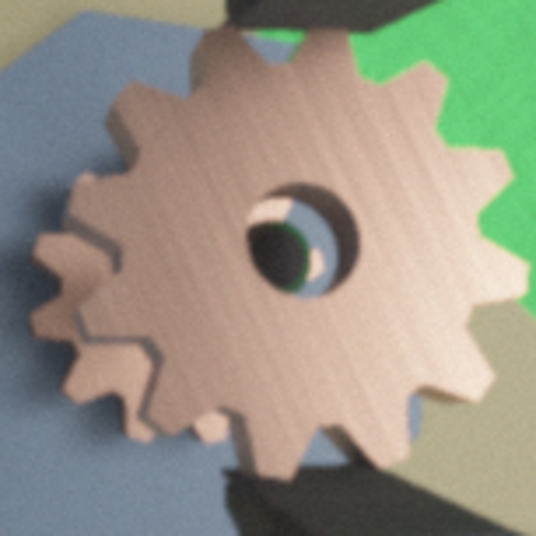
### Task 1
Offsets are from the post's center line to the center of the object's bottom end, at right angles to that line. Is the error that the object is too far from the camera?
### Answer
No
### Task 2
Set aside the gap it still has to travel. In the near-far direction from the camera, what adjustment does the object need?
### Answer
Move it farther from the camera.
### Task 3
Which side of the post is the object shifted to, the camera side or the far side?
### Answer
The camera side, 3.3 mm.
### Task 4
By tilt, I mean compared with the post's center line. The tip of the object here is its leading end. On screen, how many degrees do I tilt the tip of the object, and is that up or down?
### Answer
4.1°, up
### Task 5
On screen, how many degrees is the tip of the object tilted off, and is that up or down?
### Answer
4.1°, down
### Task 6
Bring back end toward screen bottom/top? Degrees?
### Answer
Toward screen bottom, 4.1°
